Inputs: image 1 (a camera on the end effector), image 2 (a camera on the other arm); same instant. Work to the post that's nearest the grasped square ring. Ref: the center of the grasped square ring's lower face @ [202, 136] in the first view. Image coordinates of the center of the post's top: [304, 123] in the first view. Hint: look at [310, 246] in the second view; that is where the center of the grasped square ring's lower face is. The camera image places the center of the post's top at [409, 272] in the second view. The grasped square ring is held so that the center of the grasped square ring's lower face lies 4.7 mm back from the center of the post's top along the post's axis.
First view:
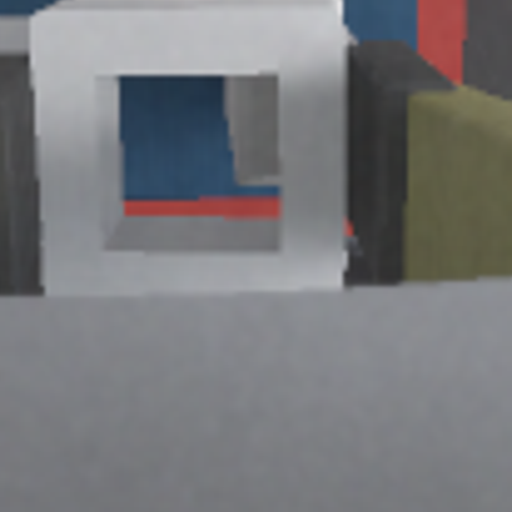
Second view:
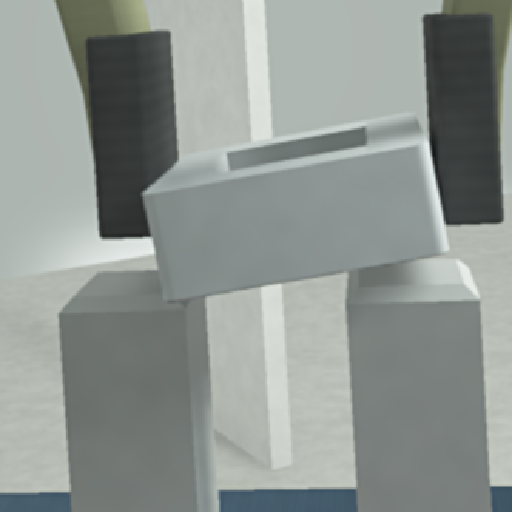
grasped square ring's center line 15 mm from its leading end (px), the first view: [188, 163]
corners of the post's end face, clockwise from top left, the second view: [359, 262], [456, 258], [464, 283], [358, 287]
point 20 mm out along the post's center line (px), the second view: [401, 146]
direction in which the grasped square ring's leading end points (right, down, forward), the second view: [0.20, 0.98, 0.03]
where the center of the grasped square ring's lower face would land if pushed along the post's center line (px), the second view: [312, 276]
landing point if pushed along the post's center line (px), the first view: [201, 129]
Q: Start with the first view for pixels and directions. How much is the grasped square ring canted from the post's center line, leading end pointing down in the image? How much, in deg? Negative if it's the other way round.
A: -0.6
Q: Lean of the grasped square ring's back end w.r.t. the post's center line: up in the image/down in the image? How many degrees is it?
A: down, 0.6°
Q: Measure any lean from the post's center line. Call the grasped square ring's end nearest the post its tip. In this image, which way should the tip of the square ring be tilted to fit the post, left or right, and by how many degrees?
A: Left, 7.8 degrees
